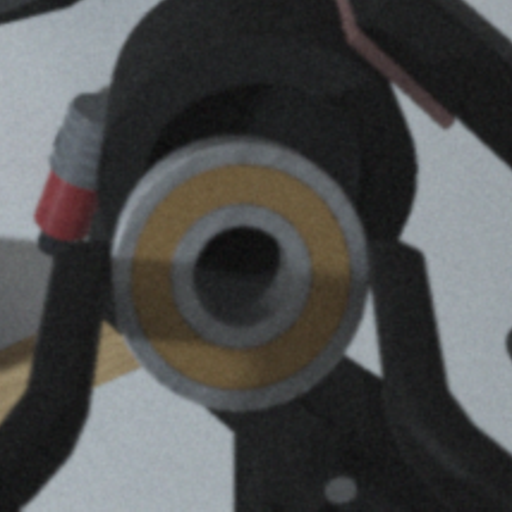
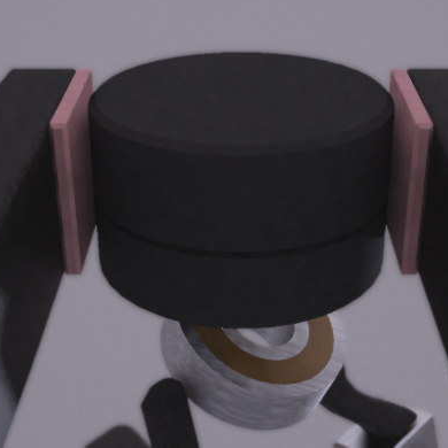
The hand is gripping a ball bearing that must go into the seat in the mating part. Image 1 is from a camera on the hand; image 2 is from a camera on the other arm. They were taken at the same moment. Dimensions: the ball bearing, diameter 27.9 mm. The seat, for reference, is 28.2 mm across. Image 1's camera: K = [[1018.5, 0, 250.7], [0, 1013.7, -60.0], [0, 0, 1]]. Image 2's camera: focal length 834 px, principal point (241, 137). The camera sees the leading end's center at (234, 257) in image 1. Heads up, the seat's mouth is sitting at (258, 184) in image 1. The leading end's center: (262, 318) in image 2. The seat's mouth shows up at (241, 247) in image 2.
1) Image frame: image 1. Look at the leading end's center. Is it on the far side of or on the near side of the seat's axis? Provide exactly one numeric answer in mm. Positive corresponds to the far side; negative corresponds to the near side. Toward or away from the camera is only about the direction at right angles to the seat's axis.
1
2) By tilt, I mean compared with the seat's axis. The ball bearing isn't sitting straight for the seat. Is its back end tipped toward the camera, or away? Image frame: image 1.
Toward
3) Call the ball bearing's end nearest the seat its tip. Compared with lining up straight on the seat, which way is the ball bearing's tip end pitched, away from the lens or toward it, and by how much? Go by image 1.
Away from the lens, 24°
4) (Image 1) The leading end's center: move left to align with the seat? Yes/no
no
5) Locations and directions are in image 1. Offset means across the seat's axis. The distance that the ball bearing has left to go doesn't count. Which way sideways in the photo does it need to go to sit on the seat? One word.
right
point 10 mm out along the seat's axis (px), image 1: (264, 231)
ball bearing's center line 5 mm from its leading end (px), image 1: (238, 267)
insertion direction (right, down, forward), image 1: [-0.06, -0.32, 0.94]
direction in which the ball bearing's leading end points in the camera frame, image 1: [-0.11, 0.09, 0.99]
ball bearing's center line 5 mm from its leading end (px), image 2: (251, 338)
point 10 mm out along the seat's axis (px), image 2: (241, 306)
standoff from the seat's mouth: 13 mm
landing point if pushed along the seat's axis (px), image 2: (263, 241)
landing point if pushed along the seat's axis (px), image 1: (229, 192)
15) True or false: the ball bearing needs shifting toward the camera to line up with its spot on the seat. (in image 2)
True
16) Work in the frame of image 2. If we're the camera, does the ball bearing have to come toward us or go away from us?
toward us
